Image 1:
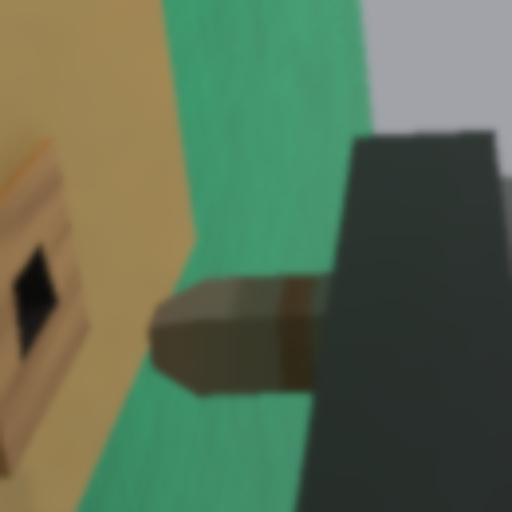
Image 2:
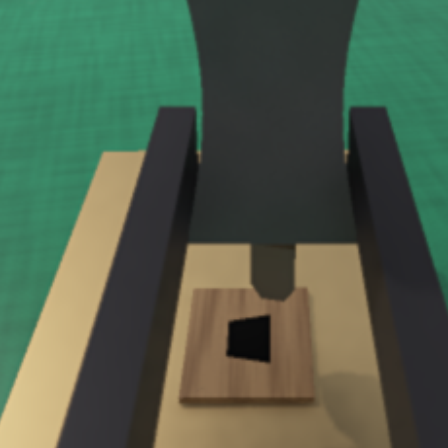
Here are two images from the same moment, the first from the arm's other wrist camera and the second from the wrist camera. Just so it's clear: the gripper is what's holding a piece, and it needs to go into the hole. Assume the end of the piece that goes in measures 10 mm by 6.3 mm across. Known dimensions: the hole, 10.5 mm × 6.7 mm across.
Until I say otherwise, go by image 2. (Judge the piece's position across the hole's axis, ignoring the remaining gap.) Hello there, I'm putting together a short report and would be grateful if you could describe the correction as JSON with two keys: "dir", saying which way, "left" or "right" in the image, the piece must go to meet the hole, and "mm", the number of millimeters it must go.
{"dir": "left", "mm": 4}
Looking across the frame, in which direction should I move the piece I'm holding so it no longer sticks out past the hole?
To the left.
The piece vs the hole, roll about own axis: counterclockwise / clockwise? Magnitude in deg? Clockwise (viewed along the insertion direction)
0 degrees
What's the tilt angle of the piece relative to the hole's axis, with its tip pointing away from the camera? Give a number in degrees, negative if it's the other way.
-1
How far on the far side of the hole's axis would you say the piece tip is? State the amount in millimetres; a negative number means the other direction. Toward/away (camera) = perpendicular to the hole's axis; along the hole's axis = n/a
0
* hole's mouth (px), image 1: [34, 297]
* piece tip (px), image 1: [154, 333]
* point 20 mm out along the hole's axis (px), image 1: [276, 288]
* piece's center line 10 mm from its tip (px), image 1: [275, 328]
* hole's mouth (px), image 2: [248, 338]
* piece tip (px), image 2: [272, 289]
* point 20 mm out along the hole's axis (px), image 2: [245, 231]
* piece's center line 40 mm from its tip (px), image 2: [272, 37]
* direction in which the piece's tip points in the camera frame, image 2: [0.00, 0.92, 0.40]
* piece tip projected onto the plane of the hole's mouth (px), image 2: [273, 338]
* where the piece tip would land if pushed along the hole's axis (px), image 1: [41, 337]
